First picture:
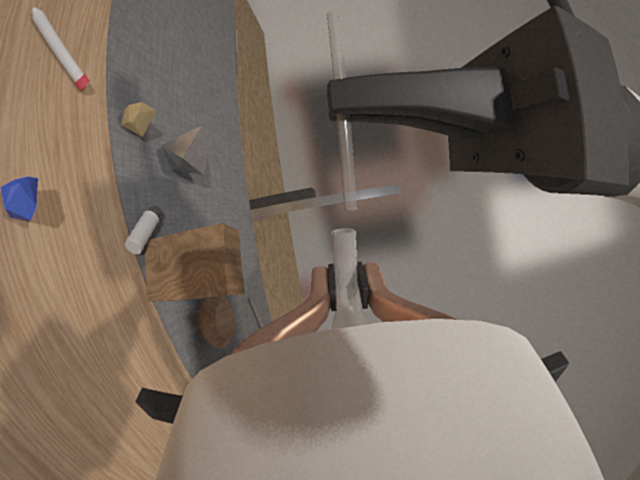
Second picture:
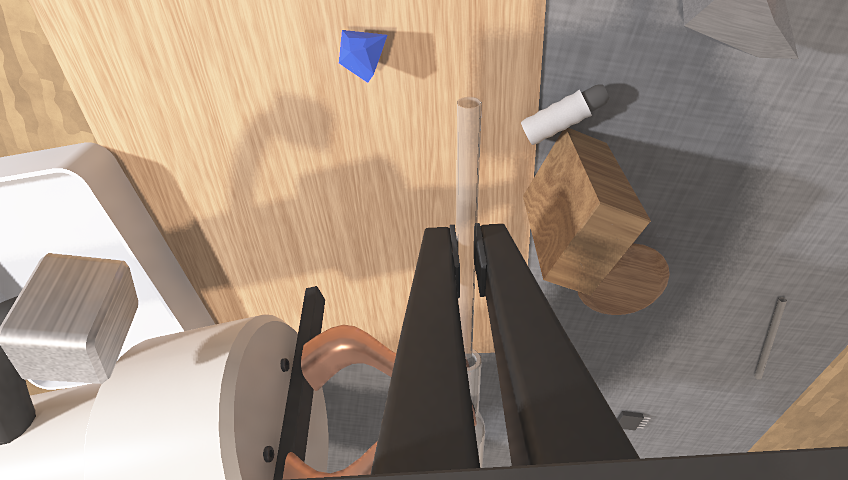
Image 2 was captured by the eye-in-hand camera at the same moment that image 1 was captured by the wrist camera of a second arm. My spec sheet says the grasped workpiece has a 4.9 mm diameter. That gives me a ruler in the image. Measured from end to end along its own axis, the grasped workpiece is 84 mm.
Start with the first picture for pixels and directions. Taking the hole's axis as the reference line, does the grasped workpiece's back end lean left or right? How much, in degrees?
0°
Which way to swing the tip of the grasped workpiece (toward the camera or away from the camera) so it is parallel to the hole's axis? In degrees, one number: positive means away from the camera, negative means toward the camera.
0
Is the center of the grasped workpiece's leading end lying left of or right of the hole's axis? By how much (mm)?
right, 3 mm
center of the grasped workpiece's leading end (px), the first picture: x=350, y=209
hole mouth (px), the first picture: x=343, y=230
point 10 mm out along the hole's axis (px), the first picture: x=341, y=205
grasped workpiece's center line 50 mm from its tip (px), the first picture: x=340, y=82
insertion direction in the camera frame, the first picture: [0.08, 0.96, 0.26]
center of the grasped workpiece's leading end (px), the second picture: x=464, y=352
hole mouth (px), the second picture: x=466, y=359
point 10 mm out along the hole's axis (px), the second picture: x=467, y=340
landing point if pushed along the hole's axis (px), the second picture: x=463, y=368
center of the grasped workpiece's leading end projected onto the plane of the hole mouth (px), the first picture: x=351, y=230
